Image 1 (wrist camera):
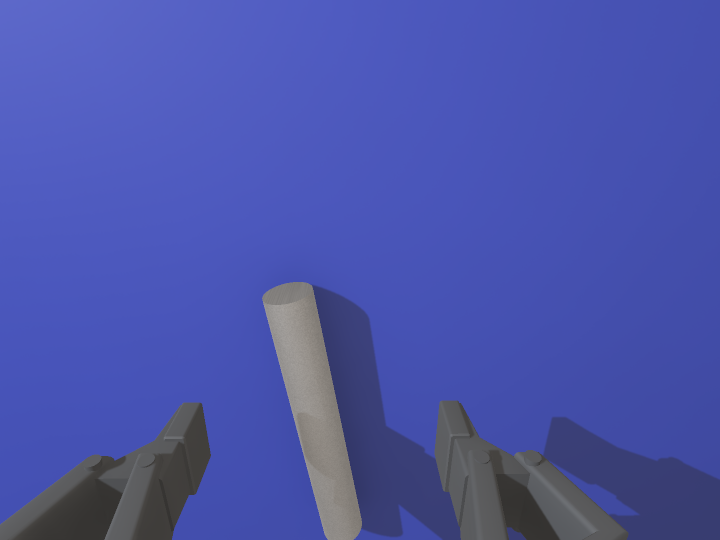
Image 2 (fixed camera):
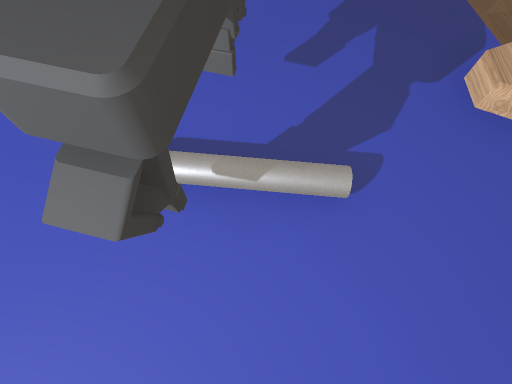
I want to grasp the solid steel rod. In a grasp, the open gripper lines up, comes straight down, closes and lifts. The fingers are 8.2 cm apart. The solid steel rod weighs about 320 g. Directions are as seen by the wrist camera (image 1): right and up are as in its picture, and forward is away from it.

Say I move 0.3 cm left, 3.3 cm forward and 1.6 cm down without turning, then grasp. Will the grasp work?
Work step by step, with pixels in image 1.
Open fingertips: (227, 438) and (415, 436)
Their height above the table: 1.7 cm
Way in: clear.
The fingers overlap it by 0.3 cm from their tips.
They meet a corner or a slope.
That's too steep for friction to hold.
Answer: No.
